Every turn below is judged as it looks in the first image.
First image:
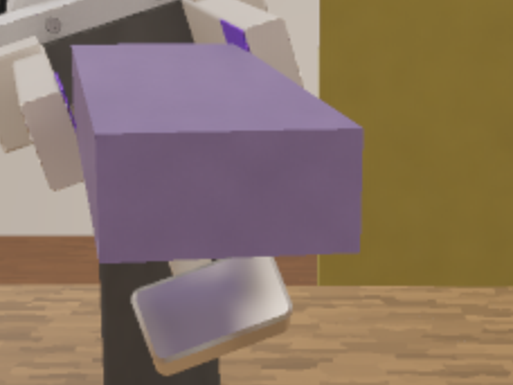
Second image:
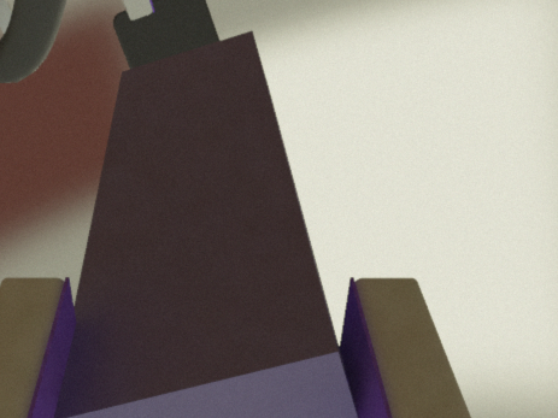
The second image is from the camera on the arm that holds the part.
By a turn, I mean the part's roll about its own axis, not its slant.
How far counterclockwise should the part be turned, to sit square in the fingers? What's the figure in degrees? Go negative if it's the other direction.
18

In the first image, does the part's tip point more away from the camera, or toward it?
Toward
